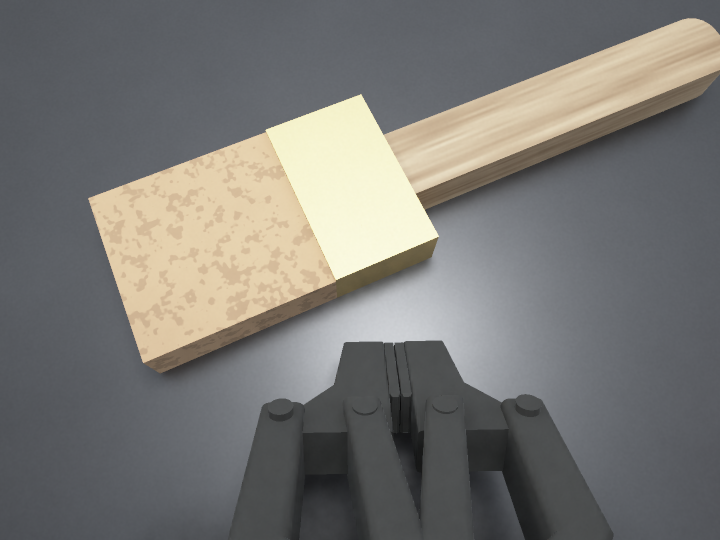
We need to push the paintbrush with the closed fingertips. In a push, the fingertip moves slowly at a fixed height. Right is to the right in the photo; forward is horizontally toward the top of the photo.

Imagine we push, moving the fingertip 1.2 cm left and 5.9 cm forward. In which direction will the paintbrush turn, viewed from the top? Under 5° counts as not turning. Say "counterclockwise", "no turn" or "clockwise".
clockwise

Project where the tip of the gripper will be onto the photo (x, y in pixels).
(340, 134)

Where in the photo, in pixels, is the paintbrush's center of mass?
(388, 178)

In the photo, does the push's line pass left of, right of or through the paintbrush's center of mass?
Left of it

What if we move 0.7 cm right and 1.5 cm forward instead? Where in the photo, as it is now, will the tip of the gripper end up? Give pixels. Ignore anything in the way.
(423, 297)
